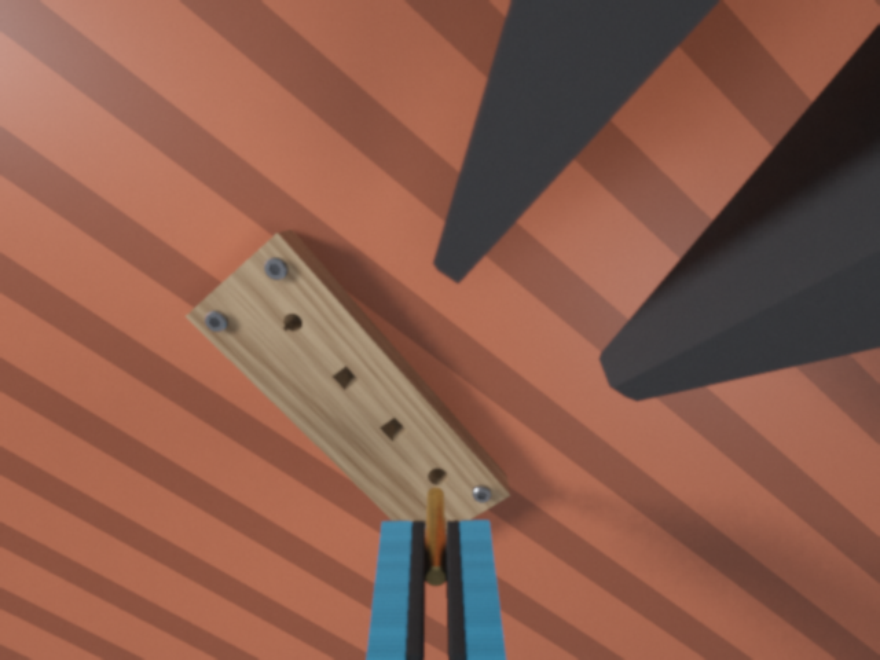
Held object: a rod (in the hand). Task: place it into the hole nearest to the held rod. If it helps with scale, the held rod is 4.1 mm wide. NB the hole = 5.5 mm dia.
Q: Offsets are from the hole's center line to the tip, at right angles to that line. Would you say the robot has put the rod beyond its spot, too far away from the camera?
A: No

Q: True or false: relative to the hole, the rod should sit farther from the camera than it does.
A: True

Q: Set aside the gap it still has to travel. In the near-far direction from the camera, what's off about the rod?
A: It's too near the camera.

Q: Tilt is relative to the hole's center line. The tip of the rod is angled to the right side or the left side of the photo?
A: It is angled to the left side.

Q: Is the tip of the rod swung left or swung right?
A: It's swung left.

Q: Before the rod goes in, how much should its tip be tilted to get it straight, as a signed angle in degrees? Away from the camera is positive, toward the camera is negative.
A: -10°

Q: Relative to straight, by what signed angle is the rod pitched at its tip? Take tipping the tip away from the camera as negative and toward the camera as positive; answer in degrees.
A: -10°

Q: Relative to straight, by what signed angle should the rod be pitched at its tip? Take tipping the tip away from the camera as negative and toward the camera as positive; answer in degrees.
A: +10°
